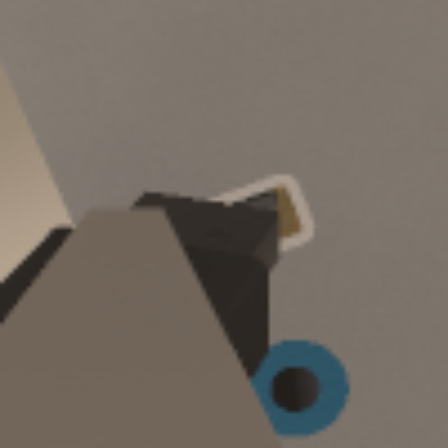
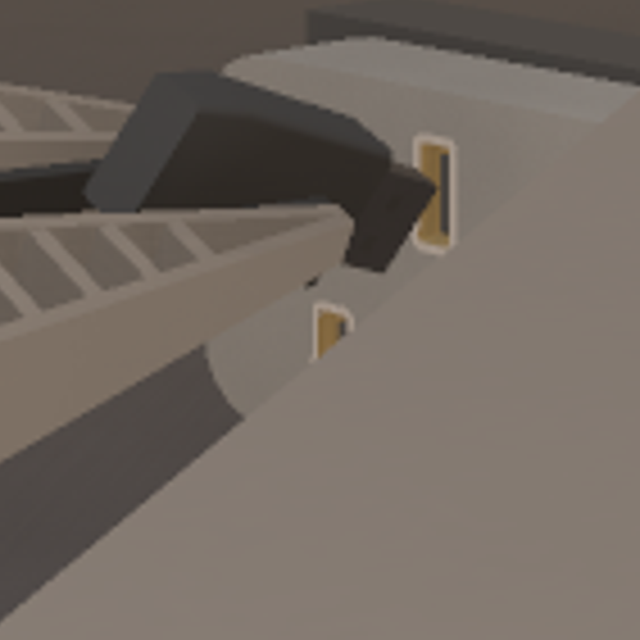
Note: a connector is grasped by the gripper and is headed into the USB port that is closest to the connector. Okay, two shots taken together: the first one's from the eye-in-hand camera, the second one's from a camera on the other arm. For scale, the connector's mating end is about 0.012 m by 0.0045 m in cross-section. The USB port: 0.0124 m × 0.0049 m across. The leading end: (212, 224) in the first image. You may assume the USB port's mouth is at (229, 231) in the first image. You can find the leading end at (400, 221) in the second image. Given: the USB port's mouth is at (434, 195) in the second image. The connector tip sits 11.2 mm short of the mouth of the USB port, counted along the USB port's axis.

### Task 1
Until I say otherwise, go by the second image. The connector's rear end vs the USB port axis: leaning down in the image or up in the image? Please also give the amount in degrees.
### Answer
19° up
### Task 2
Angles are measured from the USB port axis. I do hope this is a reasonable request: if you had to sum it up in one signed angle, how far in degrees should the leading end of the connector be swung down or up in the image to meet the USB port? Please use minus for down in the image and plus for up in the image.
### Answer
+19°
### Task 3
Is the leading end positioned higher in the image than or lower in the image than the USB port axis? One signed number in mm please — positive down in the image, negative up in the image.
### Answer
2.0
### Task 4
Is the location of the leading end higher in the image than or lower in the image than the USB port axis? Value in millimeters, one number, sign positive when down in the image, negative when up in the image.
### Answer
2.0
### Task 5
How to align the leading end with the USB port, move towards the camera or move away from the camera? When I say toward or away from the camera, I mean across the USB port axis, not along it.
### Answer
away
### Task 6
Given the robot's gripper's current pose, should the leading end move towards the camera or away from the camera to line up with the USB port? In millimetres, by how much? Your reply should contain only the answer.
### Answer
5.0 mm away
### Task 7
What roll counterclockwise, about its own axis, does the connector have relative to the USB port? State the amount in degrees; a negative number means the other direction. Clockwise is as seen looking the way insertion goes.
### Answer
-22
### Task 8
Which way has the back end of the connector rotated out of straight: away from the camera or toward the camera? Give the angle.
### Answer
Toward the camera, 10°
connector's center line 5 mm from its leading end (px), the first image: (191, 250)
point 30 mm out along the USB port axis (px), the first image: (242, 379)
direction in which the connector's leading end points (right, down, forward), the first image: [0.34, -0.36, 0.87]
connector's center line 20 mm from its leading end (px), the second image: (284, 189)
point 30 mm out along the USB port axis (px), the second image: (242, 243)
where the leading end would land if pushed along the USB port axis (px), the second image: (467, 203)
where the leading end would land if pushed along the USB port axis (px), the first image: (209, 178)
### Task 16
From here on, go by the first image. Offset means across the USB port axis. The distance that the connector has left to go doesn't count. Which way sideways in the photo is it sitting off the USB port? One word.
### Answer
left
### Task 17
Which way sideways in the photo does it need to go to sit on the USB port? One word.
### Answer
right
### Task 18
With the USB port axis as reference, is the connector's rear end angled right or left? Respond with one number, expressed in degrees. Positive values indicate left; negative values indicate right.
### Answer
21
